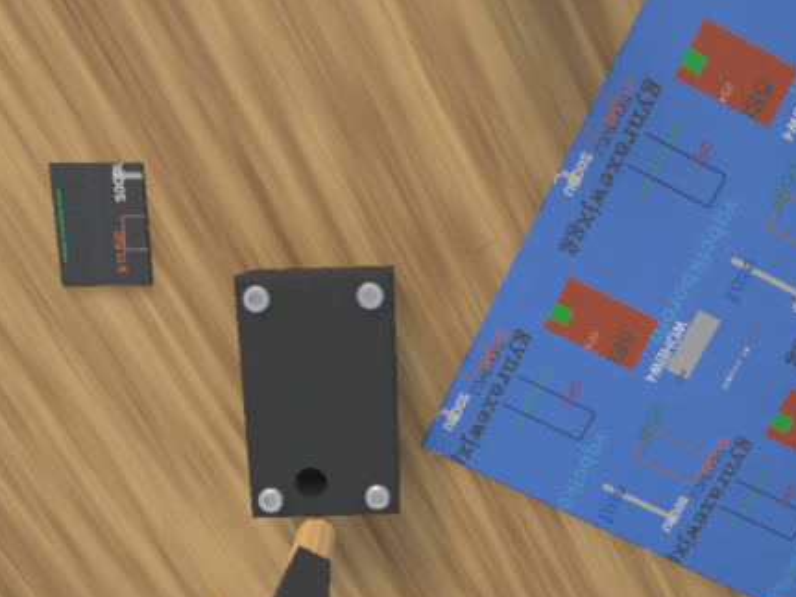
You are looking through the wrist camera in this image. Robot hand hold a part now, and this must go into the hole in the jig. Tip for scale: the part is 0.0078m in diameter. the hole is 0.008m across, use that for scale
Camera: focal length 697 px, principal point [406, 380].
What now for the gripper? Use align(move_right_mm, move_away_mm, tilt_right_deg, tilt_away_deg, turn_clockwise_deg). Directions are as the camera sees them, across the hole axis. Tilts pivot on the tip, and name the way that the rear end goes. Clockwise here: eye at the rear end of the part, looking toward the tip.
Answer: align(-4.7, 3.4, 0, 0, 0)
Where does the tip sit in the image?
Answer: [316, 537]
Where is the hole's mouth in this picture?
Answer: [311, 482]
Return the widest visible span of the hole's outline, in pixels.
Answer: 32
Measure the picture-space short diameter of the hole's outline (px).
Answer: 30
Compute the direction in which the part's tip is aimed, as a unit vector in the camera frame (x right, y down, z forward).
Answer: [-0.01, -0.21, 0.98]
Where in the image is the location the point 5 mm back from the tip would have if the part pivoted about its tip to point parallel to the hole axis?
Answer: [313, 548]
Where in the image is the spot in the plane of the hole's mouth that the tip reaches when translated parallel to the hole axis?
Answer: [333, 476]
